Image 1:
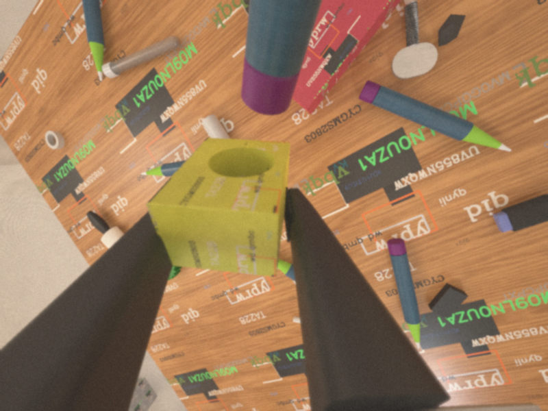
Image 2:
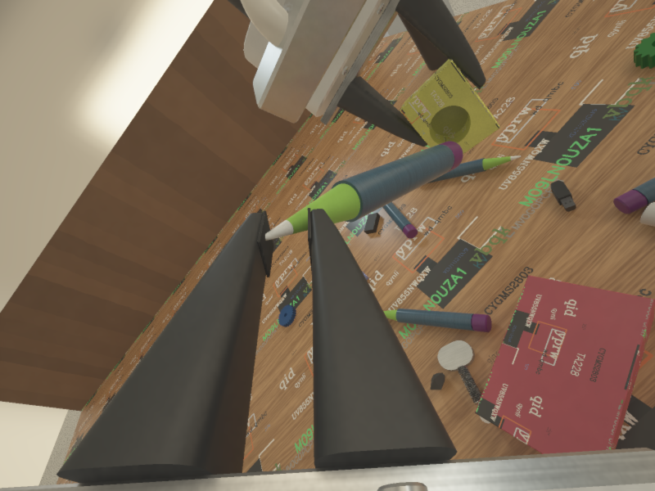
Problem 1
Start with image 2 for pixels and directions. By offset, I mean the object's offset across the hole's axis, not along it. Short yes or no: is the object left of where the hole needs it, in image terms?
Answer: Yes

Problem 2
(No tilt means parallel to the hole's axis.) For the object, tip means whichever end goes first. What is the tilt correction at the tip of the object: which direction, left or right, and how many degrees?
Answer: Left, 23°

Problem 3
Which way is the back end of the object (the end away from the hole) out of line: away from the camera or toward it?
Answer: Toward it

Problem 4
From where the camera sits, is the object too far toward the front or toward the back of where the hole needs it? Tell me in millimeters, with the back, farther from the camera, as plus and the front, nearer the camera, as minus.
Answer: +12.2 mm
